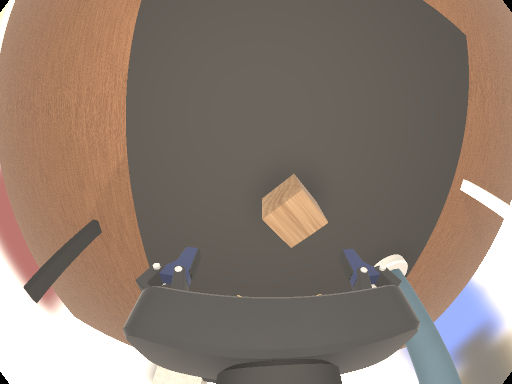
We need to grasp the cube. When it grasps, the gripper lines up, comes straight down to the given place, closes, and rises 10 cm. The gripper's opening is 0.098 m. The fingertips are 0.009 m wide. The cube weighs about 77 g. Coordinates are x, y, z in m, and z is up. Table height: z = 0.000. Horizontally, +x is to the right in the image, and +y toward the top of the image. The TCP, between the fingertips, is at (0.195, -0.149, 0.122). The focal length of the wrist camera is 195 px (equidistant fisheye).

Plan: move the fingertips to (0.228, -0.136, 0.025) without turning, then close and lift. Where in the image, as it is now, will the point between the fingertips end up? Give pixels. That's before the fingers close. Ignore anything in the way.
(297, 185)

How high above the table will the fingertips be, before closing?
0.025 m

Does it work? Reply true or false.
false
